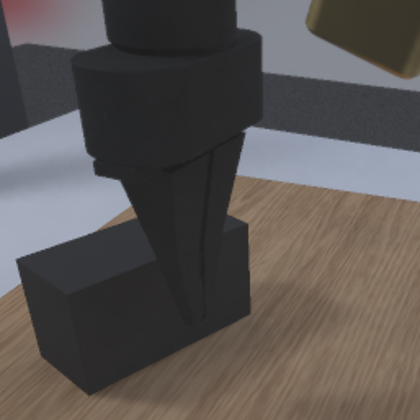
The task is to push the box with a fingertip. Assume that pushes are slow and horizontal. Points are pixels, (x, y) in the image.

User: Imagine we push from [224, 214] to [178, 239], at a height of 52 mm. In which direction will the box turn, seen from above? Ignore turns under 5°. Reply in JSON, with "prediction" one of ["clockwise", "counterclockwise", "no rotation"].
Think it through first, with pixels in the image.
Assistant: In the image, it goes mostly left.
The center of mass is at [145, 289]. Projected to the push's height, it's at [141, 260].
The push's line passes through the center of mass.
Pushing left, through the center of mass, slides it with almost no turn.
Answer: {"prediction": "no rotation"}
